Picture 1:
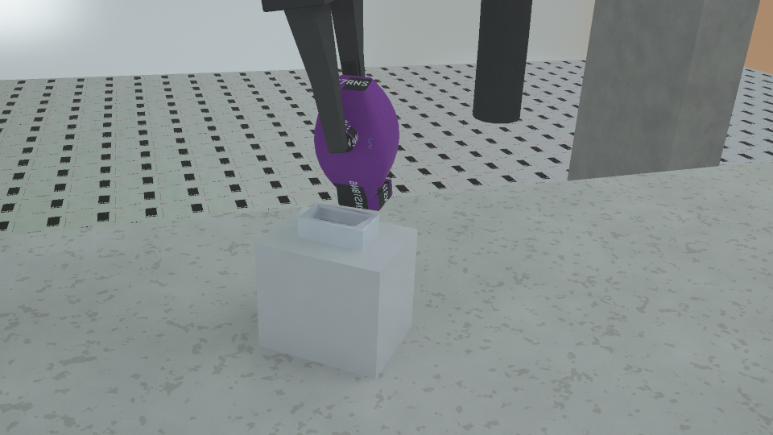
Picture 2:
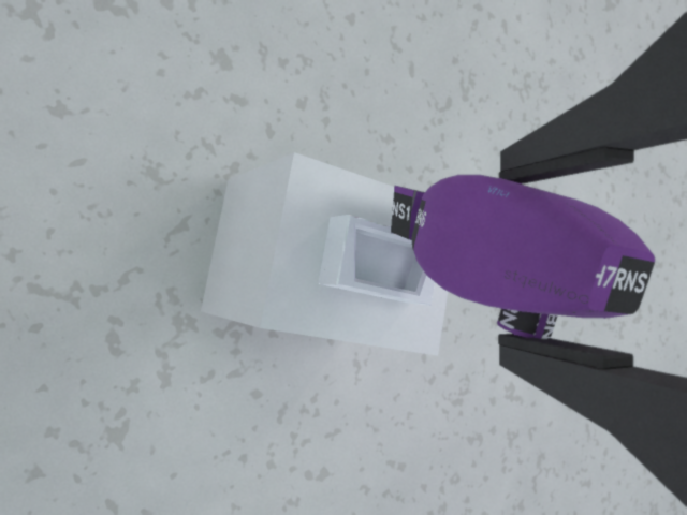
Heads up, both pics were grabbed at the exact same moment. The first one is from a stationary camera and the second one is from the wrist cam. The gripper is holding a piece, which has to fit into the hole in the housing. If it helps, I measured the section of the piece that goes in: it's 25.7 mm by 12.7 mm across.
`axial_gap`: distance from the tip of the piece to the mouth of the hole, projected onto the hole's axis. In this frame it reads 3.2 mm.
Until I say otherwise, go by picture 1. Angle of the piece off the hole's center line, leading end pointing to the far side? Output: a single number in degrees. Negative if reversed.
15
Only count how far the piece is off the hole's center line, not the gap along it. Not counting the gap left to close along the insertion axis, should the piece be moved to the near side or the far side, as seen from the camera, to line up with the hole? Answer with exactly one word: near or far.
near
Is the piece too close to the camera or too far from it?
Too far
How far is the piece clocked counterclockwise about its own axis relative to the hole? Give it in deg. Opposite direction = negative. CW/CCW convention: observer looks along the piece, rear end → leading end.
5
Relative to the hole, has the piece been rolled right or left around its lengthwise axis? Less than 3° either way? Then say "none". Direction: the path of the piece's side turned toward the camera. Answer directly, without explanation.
Right
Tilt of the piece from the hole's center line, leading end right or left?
Right
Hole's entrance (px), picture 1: (339, 215)
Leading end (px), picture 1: (363, 200)
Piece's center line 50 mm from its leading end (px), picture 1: (354, 109)
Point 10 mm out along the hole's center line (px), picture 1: (339, 195)
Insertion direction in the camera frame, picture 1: [-0.04, 0.91, 0.41]
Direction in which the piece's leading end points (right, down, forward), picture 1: [0.05, 0.77, 0.63]
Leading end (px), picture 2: (424, 215)
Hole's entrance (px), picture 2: (392, 262)
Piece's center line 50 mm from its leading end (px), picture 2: (565, 262)
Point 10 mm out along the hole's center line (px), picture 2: (414, 262)
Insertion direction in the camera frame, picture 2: [-0.51, 0.01, 0.86]
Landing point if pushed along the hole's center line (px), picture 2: (417, 215)
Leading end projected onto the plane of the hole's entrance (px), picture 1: (363, 206)
